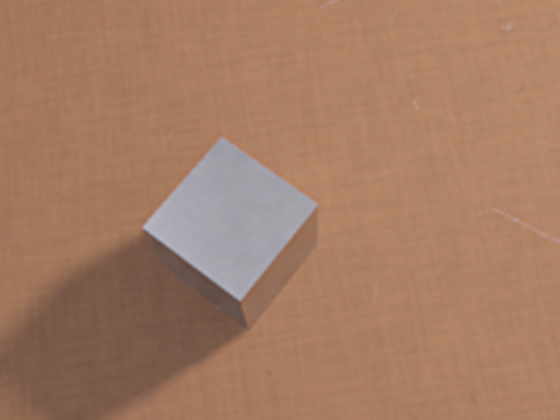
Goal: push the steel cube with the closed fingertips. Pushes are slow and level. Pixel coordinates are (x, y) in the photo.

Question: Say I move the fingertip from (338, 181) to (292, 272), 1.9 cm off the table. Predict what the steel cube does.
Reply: It slides, and turns clockwise by about 45° (seen from above).
